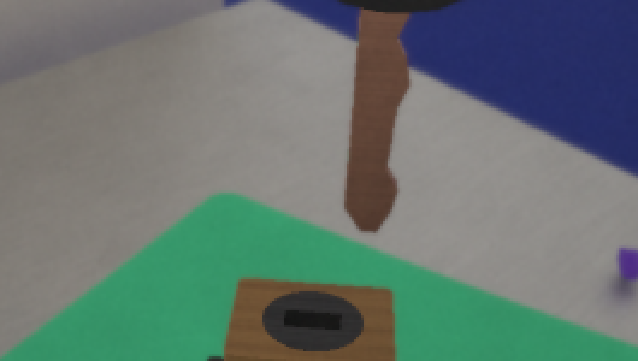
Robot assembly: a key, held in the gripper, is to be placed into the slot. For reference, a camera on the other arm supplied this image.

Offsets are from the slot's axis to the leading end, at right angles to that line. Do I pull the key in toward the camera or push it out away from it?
Pull it in toward the camera, 3.8 mm.

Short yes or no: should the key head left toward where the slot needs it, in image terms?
Yes
